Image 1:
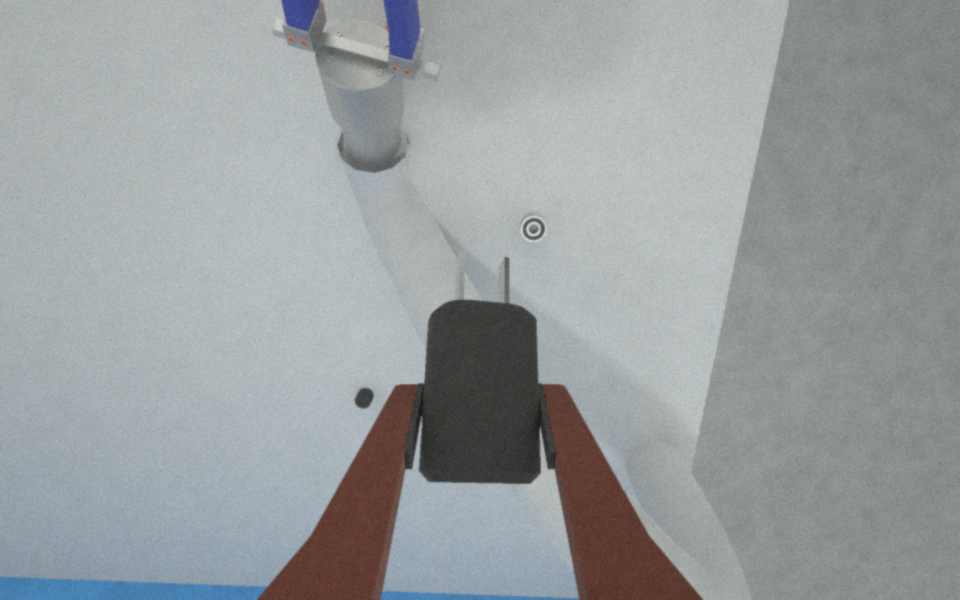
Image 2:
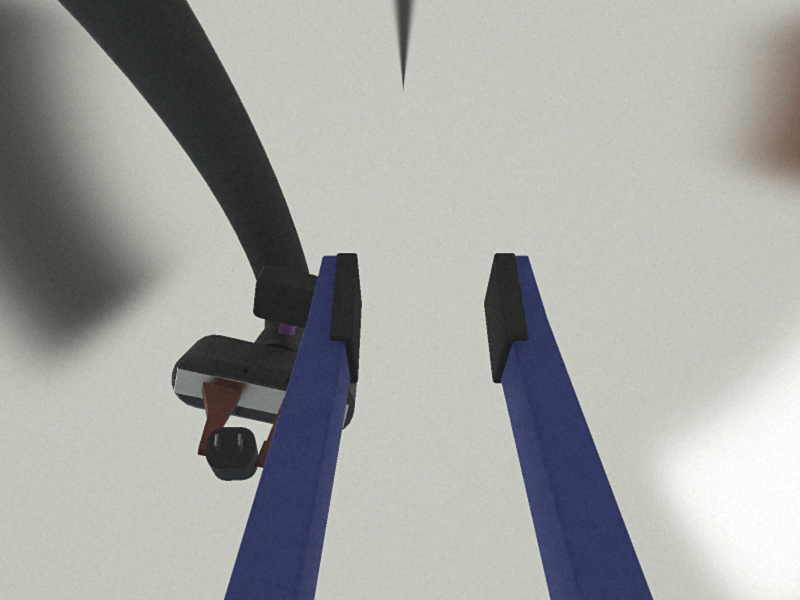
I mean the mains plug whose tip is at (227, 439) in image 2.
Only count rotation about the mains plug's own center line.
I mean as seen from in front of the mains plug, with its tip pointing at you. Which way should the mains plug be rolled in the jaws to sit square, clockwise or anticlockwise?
Clockwise
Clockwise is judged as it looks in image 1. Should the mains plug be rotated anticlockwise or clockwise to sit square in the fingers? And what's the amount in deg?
Anticlockwise, 13.0 degrees
